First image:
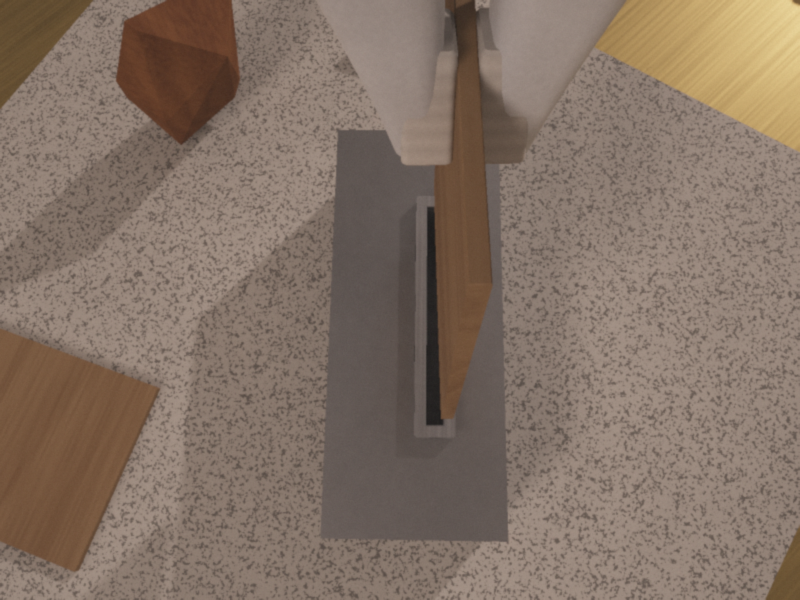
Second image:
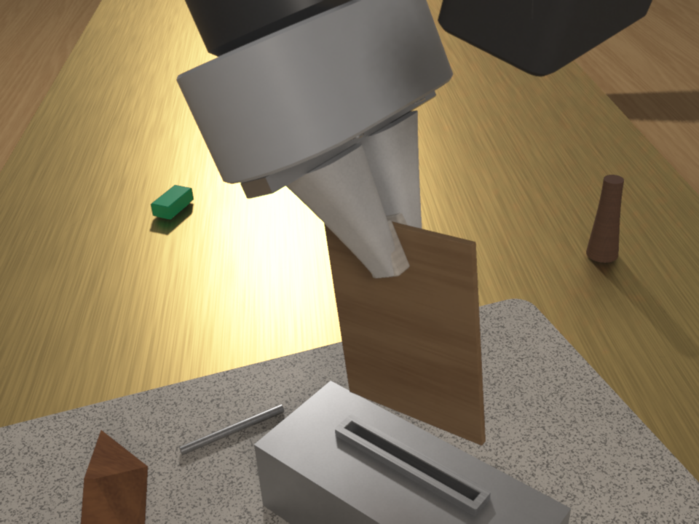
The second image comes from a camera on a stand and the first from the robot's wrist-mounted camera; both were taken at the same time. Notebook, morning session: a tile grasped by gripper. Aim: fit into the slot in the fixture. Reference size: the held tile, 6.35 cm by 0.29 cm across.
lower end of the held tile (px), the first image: [442, 294]
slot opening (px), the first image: [435, 311]
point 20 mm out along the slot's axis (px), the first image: [437, 293]
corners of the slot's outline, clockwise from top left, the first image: [427, 205], [443, 206], [443, 425], [425, 425]
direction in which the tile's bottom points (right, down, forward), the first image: [0.02, 0.35, 0.94]
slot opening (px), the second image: [409, 458]
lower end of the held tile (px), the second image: [414, 415]
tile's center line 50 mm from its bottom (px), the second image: [403, 311]
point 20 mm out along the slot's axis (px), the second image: [409, 423]
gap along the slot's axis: 24 mm
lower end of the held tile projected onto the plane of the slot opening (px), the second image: [413, 458]
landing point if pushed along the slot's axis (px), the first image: [439, 316]
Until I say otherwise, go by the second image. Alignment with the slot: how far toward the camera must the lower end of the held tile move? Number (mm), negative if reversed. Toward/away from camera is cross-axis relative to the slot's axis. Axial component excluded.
0
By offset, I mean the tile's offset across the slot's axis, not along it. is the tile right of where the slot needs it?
yes
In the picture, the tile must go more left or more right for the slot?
More left
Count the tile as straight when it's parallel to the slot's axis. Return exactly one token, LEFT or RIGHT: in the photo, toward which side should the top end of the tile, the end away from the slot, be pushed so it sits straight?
RIGHT
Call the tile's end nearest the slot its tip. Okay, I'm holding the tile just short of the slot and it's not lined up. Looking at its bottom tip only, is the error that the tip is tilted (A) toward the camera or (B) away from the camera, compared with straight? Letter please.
A
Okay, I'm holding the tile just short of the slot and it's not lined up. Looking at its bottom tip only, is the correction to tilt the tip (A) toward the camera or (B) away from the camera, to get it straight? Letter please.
B
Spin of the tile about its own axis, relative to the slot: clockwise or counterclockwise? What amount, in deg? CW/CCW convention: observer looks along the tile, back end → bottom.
counterclockwise, 2 deg
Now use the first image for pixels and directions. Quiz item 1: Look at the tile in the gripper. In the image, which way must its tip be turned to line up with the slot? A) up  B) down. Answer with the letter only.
A
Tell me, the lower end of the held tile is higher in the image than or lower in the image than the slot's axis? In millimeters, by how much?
lower, 2 mm
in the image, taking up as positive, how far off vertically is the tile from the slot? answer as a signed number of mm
-2 mm
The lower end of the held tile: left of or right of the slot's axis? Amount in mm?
right, 1 mm
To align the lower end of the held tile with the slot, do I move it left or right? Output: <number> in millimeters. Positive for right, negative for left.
-1
